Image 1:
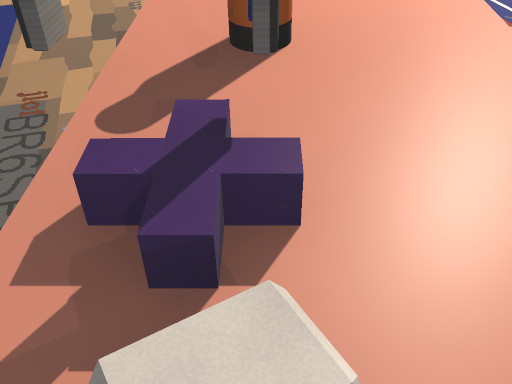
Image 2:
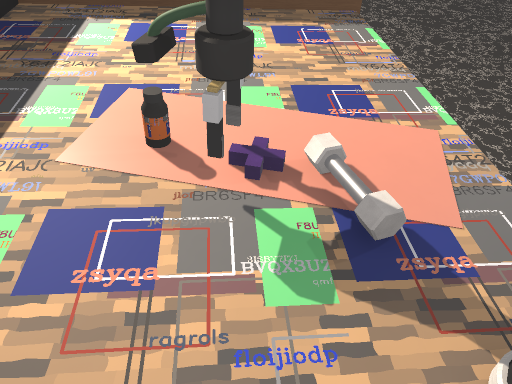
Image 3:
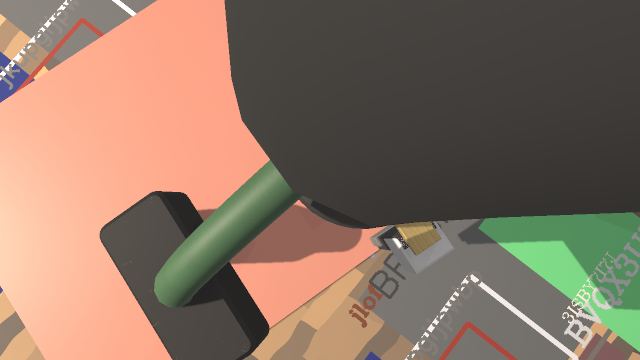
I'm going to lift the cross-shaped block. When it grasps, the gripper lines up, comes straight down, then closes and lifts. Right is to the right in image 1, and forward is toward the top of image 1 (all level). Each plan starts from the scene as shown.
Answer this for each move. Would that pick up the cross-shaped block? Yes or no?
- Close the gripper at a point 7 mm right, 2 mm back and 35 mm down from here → Yes
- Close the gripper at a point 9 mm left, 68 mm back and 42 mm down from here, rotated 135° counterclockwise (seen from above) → No
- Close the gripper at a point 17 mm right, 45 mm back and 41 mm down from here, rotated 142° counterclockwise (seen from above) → Yes
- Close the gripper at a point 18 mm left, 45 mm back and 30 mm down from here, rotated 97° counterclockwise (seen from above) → Yes
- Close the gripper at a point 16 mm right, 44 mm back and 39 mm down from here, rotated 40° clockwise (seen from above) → Yes
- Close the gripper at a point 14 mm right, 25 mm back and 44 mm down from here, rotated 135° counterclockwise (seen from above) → No
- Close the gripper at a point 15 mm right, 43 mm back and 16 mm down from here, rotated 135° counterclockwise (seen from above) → No
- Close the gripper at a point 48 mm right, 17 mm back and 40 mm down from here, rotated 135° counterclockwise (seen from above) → No
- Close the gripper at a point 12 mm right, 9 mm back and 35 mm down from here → Yes
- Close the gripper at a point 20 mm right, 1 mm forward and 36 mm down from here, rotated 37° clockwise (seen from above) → No
